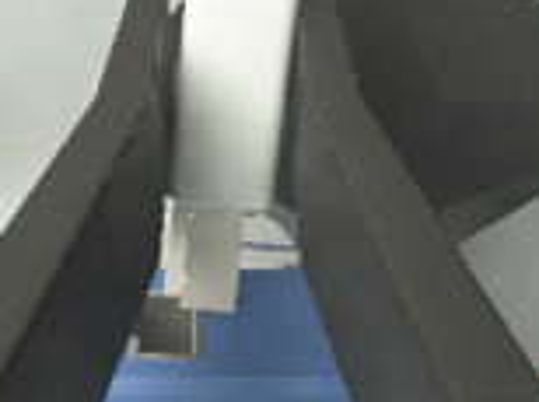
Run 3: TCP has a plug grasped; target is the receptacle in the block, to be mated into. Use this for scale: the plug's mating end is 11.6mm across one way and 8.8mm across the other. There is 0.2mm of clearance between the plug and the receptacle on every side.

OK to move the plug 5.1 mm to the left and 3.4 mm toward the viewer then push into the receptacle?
No. Swing the plug's top 4° to the left and 11° toward the viewer, pivoting on its bottom. Turn it 3° anticlockwise, as seen from its top. Then make that move, and slide it straight in.
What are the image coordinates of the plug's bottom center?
(207, 291)
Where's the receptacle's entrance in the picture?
(166, 324)
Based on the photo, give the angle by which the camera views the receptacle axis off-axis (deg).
51
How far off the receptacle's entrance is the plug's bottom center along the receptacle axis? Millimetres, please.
3.0 mm
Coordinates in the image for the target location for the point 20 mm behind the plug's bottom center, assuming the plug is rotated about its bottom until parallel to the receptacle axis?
(212, 160)
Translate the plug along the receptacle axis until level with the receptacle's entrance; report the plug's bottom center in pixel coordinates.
(206, 309)
